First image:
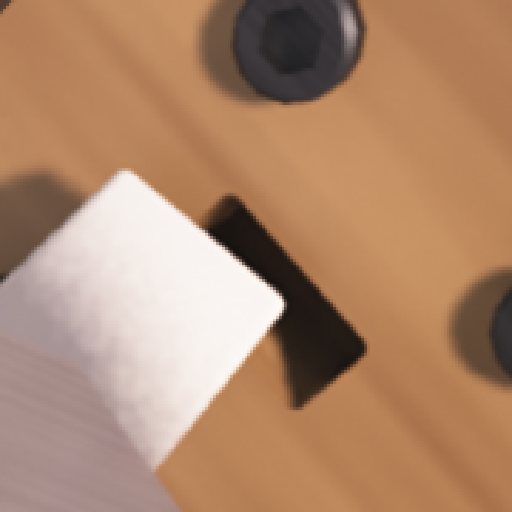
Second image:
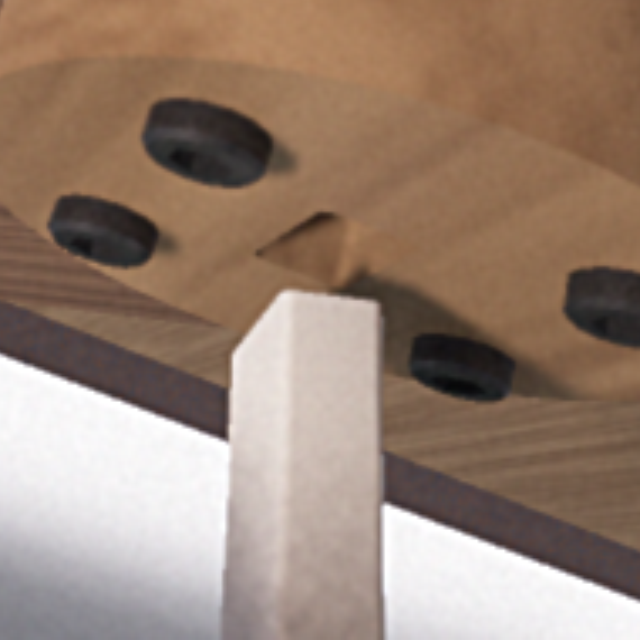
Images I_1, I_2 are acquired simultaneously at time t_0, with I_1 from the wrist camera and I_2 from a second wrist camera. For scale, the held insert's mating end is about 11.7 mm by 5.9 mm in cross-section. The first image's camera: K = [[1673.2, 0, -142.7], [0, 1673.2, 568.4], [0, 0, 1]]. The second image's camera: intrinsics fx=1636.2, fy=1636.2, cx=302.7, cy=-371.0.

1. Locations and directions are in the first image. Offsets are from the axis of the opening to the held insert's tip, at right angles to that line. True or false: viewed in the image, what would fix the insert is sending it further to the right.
True
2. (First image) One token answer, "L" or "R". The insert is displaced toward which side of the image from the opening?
L
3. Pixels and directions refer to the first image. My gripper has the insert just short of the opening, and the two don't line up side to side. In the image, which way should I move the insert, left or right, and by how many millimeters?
Right, 4 mm
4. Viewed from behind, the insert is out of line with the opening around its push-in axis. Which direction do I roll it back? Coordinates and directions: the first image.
Clockwise
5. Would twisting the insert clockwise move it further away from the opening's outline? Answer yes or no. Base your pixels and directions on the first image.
No
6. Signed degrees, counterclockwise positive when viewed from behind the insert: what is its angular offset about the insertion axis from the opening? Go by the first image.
+5
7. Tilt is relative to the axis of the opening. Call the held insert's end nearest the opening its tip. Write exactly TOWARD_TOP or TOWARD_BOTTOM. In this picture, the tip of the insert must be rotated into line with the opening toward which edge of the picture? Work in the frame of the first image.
TOWARD_BOTTOM
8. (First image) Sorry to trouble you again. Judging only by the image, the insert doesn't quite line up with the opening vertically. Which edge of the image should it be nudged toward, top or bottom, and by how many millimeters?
Bottom, 2 mm
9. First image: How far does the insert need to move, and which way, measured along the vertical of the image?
2 mm toward the bottom
